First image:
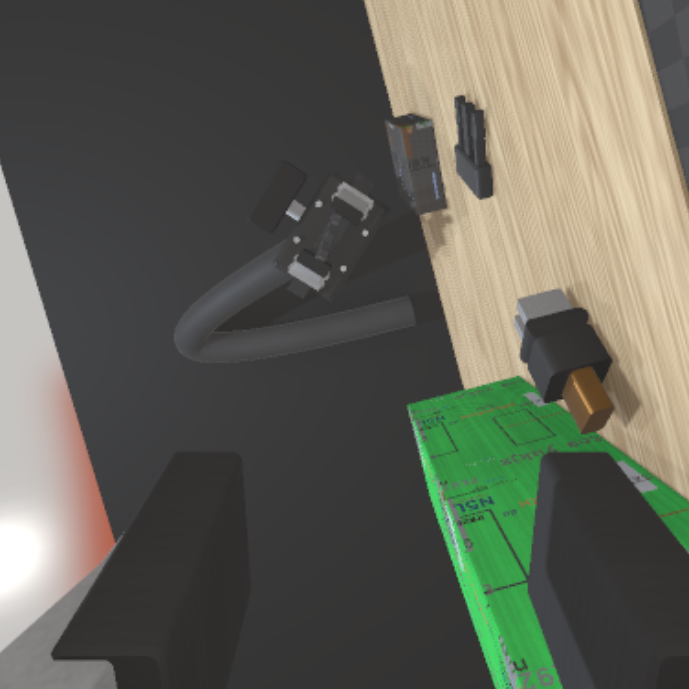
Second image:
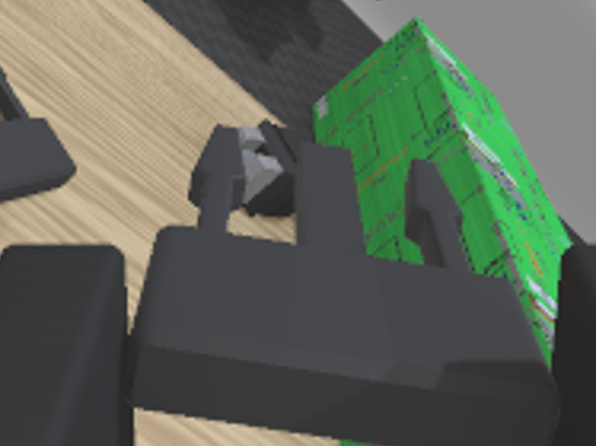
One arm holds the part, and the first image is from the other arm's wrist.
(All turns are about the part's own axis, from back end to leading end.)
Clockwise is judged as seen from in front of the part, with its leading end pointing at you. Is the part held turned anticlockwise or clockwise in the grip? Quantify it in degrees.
anticlockwise, 10.8°

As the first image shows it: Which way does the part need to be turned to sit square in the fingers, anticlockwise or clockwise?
clockwise

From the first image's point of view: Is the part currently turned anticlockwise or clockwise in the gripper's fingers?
anticlockwise
